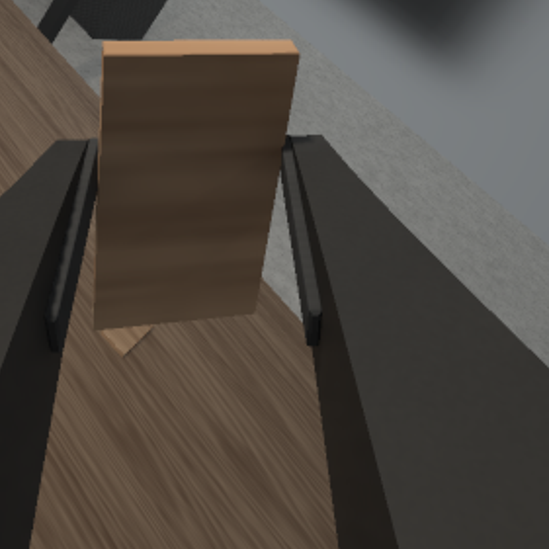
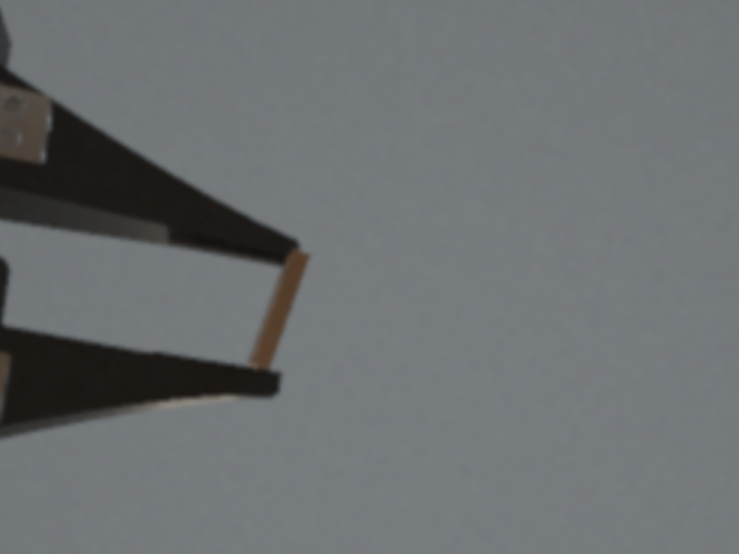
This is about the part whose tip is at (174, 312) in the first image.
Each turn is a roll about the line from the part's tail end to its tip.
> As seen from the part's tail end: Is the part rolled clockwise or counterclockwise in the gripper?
Counterclockwise
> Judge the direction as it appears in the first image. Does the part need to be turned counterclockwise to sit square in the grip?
No
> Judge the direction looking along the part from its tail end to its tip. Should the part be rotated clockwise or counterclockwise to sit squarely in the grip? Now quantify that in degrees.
11.0° clockwise
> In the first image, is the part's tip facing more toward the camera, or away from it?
Away
